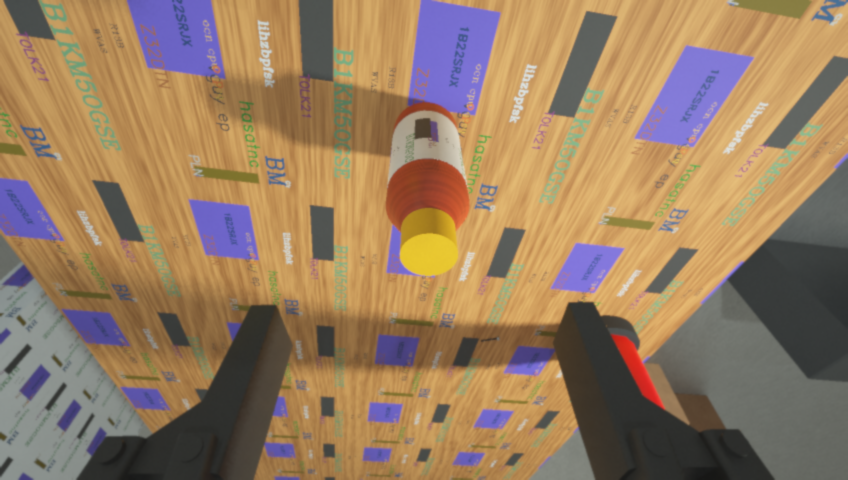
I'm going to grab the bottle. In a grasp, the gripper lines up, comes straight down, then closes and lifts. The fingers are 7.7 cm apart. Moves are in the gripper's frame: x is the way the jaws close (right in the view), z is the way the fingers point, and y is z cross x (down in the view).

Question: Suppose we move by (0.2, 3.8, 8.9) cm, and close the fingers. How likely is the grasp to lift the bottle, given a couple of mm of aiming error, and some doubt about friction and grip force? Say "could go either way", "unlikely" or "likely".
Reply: likely
